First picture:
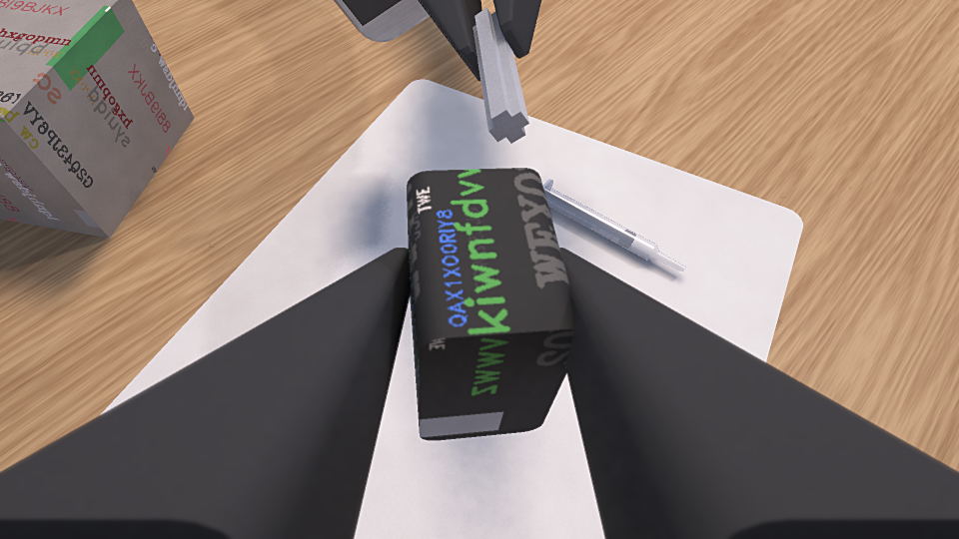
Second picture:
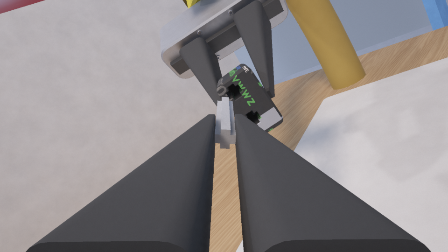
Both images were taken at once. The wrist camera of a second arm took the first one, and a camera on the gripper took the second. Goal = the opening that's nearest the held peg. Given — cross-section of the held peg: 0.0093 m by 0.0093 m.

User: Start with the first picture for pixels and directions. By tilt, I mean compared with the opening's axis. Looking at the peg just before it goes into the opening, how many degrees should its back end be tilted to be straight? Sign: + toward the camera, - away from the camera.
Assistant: +5°
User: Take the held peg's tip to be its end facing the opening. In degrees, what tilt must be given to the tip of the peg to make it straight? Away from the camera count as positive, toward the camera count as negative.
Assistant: +5°
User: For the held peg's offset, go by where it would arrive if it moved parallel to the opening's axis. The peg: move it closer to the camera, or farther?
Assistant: Closer
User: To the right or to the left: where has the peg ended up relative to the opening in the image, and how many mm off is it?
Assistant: To the right, 7.7 mm
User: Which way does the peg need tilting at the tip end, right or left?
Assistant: Right
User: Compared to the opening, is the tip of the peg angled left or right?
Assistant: Left.
